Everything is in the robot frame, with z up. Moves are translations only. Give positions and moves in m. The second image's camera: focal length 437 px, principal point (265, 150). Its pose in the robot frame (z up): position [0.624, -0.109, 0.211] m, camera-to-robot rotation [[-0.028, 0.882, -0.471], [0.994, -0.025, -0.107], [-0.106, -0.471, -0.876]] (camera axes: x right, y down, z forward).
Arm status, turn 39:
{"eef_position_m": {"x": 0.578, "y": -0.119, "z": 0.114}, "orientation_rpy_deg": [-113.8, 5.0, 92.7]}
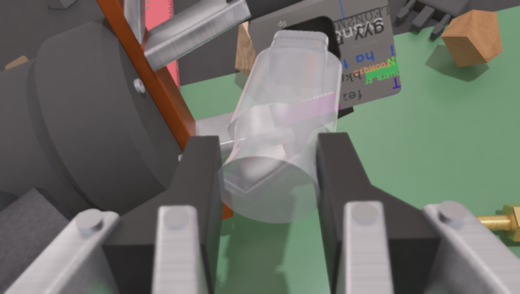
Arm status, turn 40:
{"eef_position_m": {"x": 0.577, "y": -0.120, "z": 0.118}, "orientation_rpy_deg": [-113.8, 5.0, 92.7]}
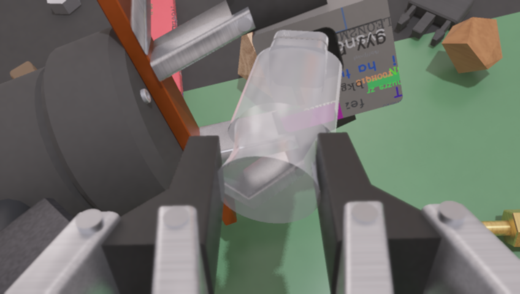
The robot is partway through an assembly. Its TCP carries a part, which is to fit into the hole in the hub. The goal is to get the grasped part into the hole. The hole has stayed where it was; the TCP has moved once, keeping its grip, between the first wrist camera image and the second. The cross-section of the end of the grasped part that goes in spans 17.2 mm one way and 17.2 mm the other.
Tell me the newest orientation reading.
[-113.8, 5.0, 92.7]

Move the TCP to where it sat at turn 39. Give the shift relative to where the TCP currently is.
{"x": 0.001, "y": 0.001, "z": -0.004}
